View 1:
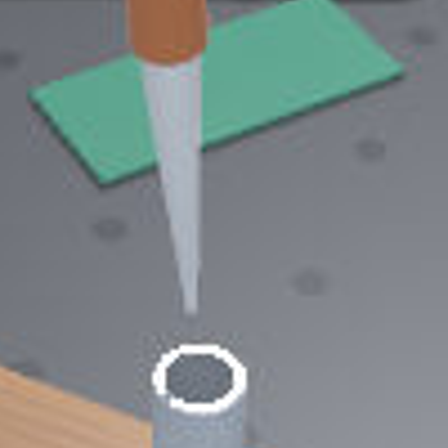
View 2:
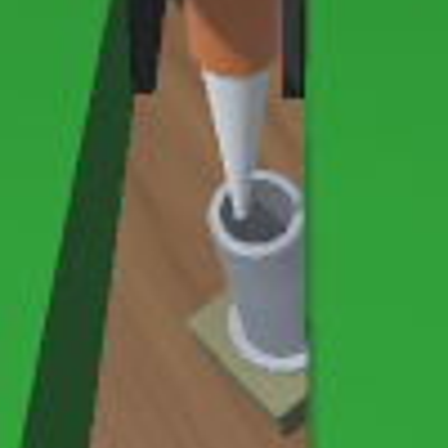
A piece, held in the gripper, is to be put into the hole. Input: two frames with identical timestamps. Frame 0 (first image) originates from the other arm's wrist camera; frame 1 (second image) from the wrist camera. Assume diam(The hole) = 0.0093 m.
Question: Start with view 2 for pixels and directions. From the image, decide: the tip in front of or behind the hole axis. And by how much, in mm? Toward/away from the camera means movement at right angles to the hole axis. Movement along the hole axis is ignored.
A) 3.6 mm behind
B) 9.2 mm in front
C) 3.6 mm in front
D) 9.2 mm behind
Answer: C
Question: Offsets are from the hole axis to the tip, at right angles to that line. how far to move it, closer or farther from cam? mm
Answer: farther, 3.6 mm
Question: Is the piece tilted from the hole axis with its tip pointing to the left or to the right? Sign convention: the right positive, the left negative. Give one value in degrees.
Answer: -4
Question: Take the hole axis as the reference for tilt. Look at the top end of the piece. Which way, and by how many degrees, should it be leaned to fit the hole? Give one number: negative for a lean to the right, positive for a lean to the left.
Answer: +4°
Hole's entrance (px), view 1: (199, 377)
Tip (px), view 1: (191, 309)
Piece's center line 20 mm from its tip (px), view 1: (182, 196)
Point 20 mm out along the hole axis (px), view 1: (203, 266)
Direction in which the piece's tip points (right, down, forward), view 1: [0.10, 0.70, 0.70]
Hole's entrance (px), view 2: (256, 211)
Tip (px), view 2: (241, 213)
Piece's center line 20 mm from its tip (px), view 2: (239, 145)
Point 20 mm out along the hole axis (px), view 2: (241, 145)
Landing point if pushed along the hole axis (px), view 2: (248, 239)
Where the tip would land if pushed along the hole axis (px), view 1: (190, 355)
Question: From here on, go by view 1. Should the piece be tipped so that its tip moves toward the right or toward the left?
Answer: Its tip should move toward the left.
